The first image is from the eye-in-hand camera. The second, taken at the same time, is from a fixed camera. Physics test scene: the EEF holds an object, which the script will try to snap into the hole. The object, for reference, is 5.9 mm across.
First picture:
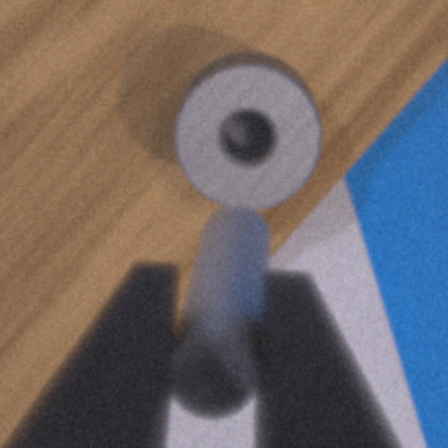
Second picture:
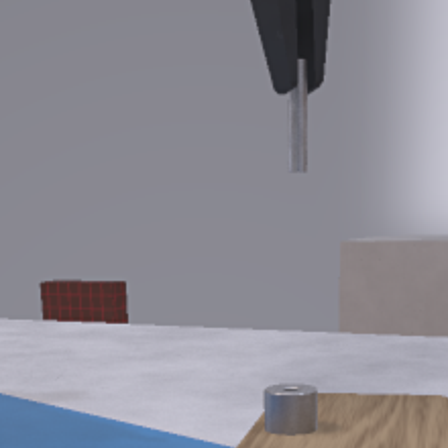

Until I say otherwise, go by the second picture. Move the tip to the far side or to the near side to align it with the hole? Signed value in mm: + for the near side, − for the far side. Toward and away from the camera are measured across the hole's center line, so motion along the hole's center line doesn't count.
-2
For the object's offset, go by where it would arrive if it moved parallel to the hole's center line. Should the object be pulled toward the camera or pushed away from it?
pushed
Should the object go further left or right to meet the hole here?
left
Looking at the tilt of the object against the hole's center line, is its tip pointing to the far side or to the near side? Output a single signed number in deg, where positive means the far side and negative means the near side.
-4
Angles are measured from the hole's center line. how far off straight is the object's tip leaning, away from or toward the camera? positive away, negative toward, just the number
-4°
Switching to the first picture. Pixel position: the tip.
(236, 239)
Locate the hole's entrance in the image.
(248, 137)
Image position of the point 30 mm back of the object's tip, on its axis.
(215, 360)
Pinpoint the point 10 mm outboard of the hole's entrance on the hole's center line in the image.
(248, 151)
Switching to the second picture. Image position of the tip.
(297, 172)
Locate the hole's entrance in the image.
(290, 388)
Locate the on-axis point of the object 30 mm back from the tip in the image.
(298, 71)
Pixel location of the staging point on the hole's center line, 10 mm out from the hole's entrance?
(290, 359)
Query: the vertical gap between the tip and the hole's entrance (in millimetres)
71 mm
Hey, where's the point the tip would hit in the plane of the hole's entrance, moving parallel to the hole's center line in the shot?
(297, 389)
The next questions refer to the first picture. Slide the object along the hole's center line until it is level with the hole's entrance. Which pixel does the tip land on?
(240, 115)
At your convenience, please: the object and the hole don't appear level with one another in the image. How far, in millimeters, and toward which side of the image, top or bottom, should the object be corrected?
Toward the bottom, 3 mm
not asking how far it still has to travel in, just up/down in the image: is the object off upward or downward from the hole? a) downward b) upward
b
